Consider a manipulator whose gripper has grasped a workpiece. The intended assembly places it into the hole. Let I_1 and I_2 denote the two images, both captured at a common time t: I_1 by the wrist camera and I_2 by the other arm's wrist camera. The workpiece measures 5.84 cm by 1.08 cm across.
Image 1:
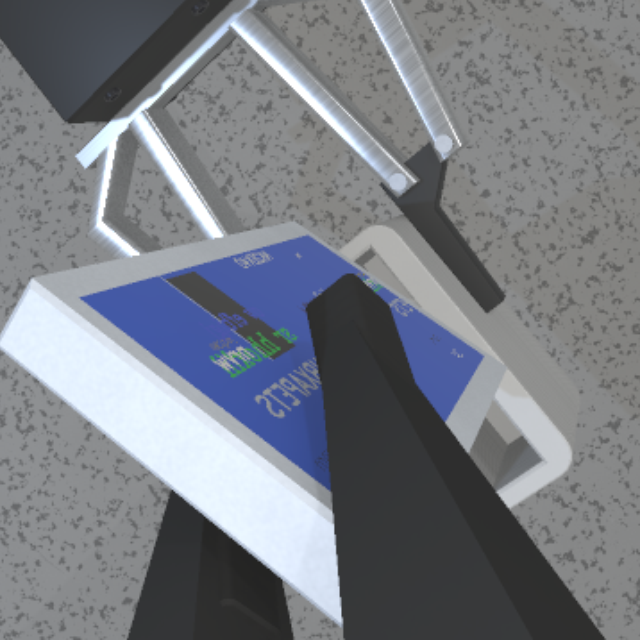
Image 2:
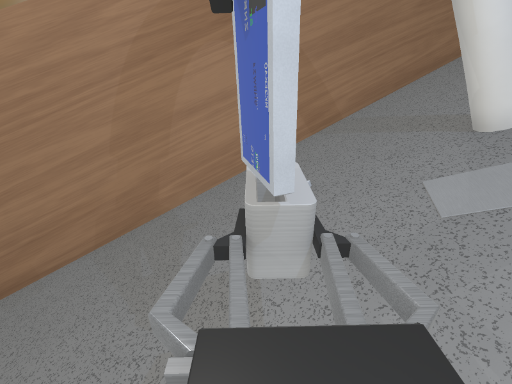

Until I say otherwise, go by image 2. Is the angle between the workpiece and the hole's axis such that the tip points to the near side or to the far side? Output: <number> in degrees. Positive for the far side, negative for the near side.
0
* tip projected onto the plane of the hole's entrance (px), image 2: (263, 190)
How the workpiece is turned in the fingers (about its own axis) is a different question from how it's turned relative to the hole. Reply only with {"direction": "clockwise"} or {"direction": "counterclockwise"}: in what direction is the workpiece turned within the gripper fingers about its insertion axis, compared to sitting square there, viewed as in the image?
{"direction": "counterclockwise"}
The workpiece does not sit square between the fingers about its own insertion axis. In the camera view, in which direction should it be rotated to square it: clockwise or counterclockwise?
Clockwise
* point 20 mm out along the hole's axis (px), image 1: (412, 391)
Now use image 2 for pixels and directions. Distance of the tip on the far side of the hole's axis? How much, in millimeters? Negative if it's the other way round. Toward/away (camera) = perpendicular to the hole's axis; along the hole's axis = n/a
-17.8
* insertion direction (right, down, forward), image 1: [0.39, -0.07, 0.92]
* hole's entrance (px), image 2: (268, 179)
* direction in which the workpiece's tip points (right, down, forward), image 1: [0.38, -0.05, 0.93]
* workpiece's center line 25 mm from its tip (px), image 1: (360, 327)
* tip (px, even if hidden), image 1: (385, 309)
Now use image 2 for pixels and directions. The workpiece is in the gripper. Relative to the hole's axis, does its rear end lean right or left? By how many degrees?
left, 1°
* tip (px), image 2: (263, 174)
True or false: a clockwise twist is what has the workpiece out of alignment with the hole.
False
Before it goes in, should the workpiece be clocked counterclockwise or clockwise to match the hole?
clockwise
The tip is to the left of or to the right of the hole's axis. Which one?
left
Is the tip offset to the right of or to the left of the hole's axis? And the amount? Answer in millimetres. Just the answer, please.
left, 3.0 mm
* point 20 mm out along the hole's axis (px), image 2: (268, 150)
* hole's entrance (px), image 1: (428, 370)
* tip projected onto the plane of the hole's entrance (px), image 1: (394, 302)
